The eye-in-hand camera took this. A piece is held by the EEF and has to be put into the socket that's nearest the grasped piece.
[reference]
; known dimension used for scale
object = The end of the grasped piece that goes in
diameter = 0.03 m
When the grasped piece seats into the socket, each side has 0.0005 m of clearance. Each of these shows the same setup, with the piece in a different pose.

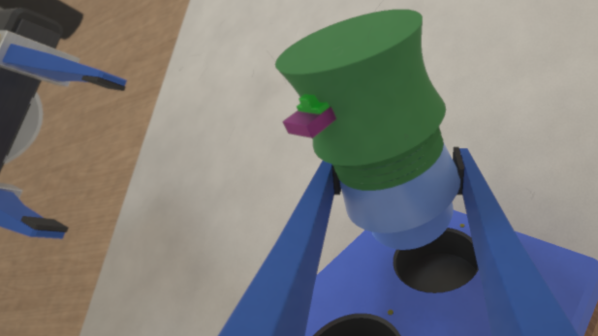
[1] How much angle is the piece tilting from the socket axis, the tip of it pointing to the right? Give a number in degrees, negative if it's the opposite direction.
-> 8

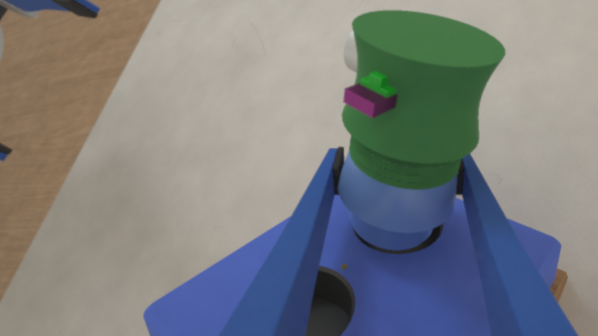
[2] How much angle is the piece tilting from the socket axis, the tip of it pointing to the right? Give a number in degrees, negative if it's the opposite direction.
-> -9
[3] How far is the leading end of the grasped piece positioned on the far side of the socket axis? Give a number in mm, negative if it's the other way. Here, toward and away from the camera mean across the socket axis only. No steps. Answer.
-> -3.3

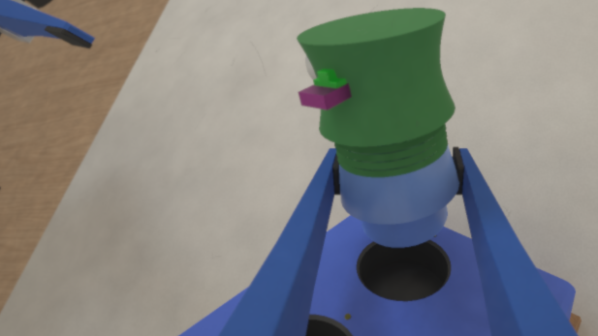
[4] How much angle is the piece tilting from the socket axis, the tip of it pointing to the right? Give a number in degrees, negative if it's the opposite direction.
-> 8
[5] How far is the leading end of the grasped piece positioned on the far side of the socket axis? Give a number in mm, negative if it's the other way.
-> 6.4

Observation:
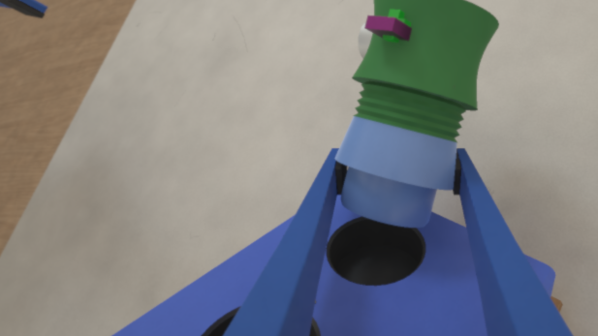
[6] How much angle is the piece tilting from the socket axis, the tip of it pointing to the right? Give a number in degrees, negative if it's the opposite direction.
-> -16
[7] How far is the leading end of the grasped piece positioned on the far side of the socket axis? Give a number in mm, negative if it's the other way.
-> 4.3
